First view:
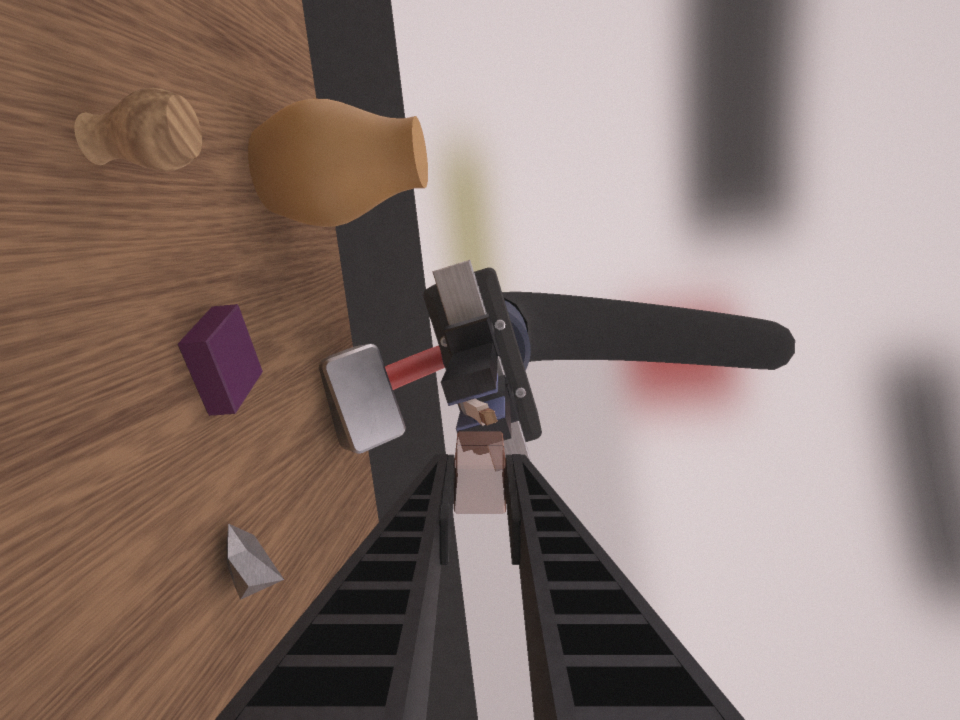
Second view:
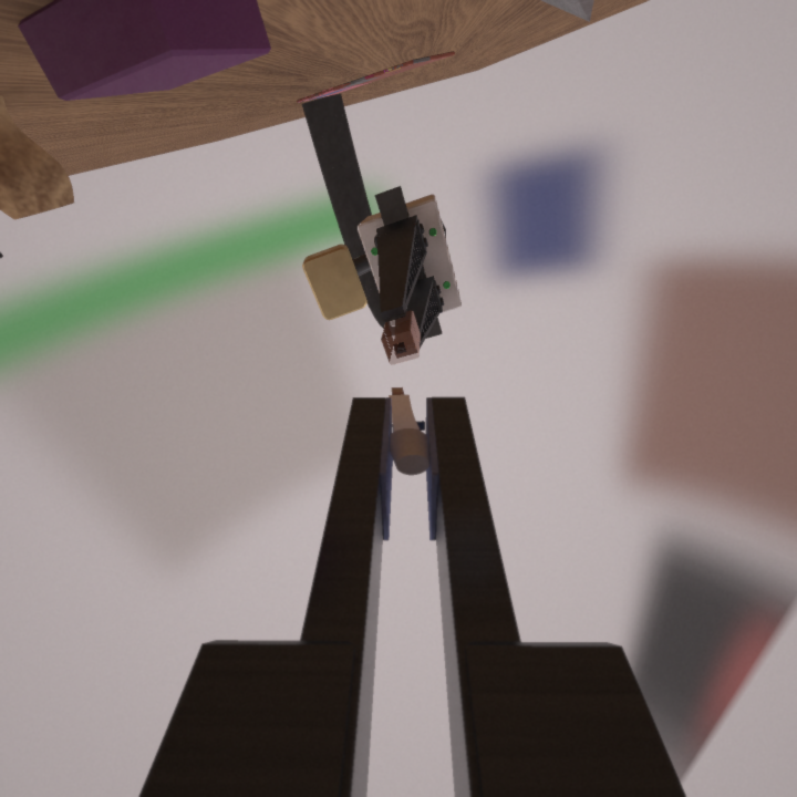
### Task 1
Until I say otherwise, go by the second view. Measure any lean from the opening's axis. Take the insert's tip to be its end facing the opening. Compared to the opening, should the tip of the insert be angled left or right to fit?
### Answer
Right.
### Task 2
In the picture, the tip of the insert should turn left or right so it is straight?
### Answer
right
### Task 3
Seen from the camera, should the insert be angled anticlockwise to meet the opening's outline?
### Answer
Yes
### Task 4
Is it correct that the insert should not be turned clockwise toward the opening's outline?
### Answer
Yes
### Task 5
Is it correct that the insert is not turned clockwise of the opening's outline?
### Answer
No
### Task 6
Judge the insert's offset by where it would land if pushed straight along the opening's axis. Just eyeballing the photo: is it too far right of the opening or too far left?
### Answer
It's too far right.
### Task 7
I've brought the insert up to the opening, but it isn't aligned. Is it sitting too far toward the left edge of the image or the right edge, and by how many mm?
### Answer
The right edge, 1.4 mm
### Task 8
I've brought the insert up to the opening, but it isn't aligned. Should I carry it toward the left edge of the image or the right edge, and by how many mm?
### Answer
The left edge, 1.4 mm
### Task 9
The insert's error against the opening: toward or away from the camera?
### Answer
Away
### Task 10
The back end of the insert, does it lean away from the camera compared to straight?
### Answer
No
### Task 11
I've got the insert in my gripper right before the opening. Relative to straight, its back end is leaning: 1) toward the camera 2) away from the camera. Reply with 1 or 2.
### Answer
1
